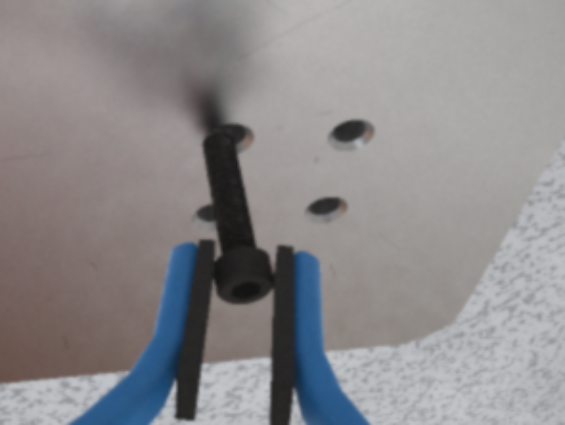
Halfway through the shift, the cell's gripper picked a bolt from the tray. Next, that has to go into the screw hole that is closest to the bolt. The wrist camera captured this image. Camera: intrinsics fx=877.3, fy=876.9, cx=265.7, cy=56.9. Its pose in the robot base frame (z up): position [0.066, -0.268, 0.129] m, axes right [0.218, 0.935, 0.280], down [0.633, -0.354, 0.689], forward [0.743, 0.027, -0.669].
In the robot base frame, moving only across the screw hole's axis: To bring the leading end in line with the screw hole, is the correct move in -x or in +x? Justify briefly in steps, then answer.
Move right ≈ 1.7 mm, along [0.14, 0.99, 0.10]
Move away from the camera ≈ 2.0 mm, along [0.99, -0.14, 0.03]
x: 1.7 × 0.14 + 2.0 × 0.99 = 2.2 mm
Answer: +x
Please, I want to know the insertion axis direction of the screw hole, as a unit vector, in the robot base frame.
[0.04, 0.09, -0.99]
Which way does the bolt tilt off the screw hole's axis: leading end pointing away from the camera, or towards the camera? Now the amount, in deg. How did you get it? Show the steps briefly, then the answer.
If it were straight, the bolt would be seen about 51° from end-on
It's seen about 50° from end-on
Its tail end leans 51 - 50 = 1° towards the camera, so its leading end points away from the camera
Answer: Away, 1°
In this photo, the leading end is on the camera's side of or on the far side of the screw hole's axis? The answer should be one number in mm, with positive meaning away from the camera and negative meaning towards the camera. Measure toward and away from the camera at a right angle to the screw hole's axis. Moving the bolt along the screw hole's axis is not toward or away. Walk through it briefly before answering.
Leading end at (218, 141), screw hole at (229, 140)
Gap along the axis ≈ 1.5 mm
Pushed straight in, it lands at (216, 134)
Its miss has a component of 8.4 px towards the camera
Scale that way ≈ 4.24 px/mm
Offset = 8.4 / 4.24 = 2.0 mm
Answer: -2.0
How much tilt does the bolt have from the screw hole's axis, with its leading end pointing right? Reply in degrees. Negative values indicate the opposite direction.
0
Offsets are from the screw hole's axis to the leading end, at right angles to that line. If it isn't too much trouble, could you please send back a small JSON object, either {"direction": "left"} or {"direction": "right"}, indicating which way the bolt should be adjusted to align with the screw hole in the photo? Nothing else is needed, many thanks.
{"direction": "right"}
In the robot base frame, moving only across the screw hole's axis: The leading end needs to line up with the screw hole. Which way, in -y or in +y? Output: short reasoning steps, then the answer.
Move right ≈ 1.7 mm, along [0.14, 0.99, 0.10]
Move away from the camera ≈ 2.0 mm, along [0.99, -0.14, 0.03]
y: 1.7 × 0.99 + 2.0 × -0.14 = 1.4 mm
Answer: +y
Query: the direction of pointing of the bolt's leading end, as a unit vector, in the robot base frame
[0.04, 0.09, -0.99]
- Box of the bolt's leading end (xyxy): [202, 131, 234, 152]
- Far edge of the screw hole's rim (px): (231, 151)
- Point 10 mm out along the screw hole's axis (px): (239, 192)
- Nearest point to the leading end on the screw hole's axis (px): (230, 147)
